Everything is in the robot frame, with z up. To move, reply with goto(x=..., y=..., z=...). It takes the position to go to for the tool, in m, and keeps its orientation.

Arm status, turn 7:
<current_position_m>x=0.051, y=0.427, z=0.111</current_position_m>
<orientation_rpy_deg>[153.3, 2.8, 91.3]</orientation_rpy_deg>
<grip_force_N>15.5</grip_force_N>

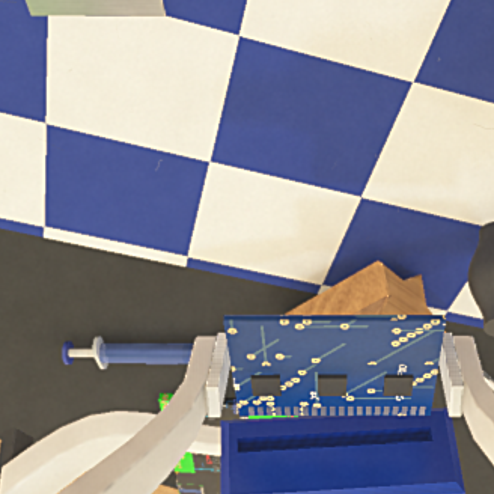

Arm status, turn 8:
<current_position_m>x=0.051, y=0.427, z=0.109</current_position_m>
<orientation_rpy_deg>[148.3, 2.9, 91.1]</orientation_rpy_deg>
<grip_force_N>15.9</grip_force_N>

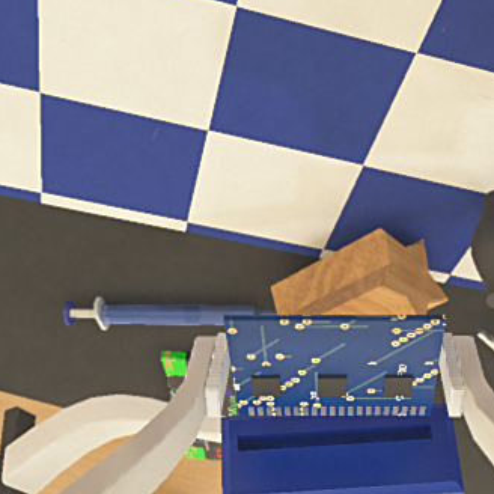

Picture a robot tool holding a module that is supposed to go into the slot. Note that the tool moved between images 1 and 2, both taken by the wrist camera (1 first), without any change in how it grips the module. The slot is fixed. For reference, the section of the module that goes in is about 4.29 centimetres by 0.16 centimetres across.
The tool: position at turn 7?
x=0.051, y=0.427, z=0.111
